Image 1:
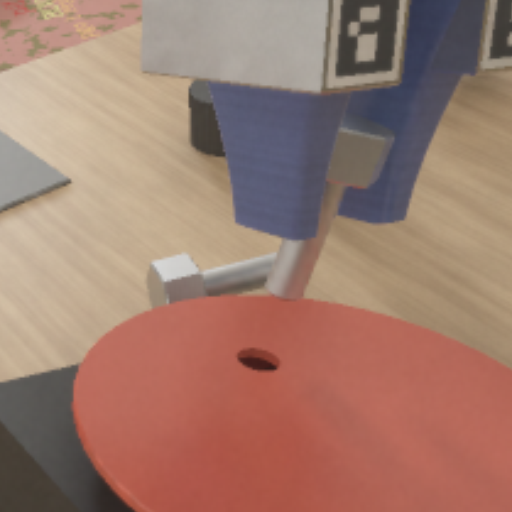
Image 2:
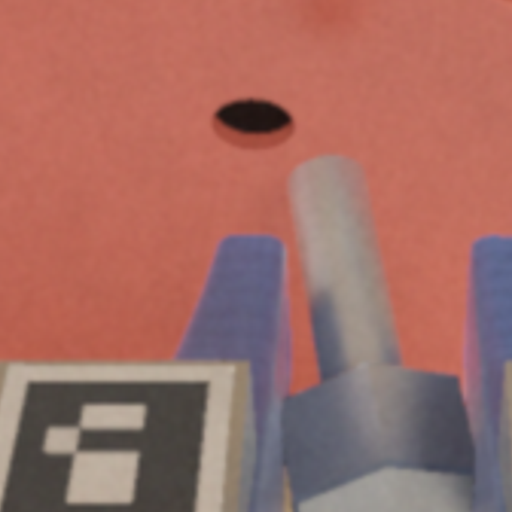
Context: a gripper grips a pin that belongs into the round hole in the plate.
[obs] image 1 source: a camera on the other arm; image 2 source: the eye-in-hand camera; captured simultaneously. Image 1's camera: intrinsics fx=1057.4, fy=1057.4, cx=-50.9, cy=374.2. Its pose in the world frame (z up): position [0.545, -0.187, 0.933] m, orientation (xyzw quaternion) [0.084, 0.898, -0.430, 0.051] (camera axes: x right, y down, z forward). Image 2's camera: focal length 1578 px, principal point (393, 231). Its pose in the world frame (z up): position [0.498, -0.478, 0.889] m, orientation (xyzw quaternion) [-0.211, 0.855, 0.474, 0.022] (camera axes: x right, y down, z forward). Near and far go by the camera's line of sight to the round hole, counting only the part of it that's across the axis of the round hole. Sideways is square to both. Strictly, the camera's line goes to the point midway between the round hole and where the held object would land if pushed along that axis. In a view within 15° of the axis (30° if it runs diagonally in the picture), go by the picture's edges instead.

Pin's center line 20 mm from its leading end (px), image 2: (357, 351)
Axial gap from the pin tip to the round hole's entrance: 10 mm

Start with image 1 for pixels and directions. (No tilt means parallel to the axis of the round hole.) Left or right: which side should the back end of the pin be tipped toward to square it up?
Left

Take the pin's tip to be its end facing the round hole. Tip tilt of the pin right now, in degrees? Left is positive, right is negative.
+7°
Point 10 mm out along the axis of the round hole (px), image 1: (269, 315)
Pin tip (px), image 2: (325, 172)

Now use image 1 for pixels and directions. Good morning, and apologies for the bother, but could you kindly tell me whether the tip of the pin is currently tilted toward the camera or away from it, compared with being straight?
Toward
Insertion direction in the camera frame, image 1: [-0.05, 0.84, 0.55]
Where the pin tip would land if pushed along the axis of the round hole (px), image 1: (270, 338)
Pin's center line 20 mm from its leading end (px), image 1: (319, 201)

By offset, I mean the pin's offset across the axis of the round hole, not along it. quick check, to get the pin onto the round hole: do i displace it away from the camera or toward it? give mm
toward the camera, 9 mm
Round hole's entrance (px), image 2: (253, 124)
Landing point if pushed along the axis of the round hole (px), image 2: (327, 90)
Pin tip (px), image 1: (282, 295)
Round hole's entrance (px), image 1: (258, 359)
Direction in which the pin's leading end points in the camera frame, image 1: [-0.20, 0.86, 0.48]

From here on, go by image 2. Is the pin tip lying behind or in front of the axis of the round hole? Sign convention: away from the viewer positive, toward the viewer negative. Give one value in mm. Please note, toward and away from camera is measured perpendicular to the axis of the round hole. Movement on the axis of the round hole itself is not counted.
-6

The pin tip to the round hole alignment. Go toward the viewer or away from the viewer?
Away

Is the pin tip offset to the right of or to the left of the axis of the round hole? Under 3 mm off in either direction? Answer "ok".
Right

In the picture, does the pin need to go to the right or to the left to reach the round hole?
It needs to go to the left.
